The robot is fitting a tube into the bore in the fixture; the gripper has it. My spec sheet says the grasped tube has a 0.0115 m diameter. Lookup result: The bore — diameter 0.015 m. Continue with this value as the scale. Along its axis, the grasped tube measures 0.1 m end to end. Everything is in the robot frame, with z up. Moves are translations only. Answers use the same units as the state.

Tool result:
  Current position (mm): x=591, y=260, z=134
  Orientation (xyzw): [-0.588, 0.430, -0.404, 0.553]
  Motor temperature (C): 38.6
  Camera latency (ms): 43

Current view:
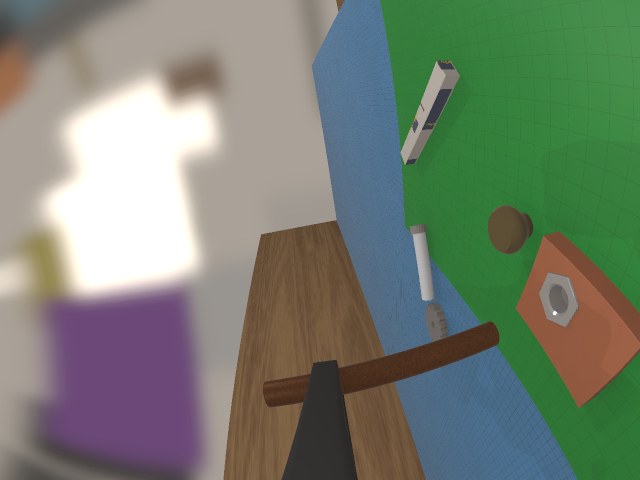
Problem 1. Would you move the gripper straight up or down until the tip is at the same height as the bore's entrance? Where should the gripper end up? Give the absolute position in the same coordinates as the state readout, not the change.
x=591, y=260, z=89
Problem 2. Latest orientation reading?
[-0.588, 0.430, -0.404, 0.553]
